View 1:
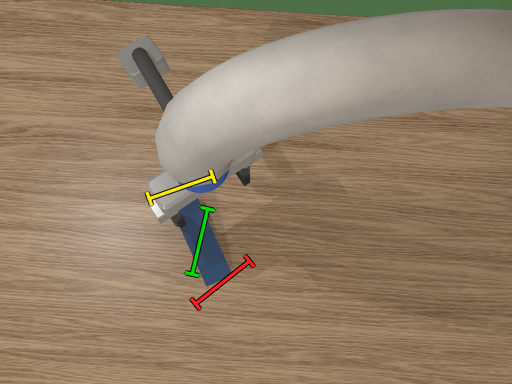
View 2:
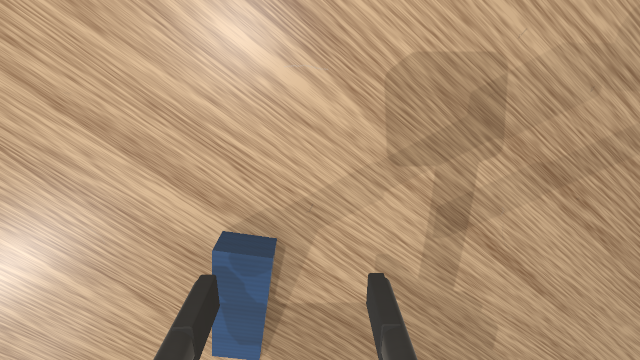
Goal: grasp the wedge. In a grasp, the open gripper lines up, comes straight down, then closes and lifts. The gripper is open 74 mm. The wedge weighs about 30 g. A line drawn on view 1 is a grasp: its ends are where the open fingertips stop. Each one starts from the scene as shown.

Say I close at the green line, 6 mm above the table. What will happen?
A finger hits the wedge on the way in.

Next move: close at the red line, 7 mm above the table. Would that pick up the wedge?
No
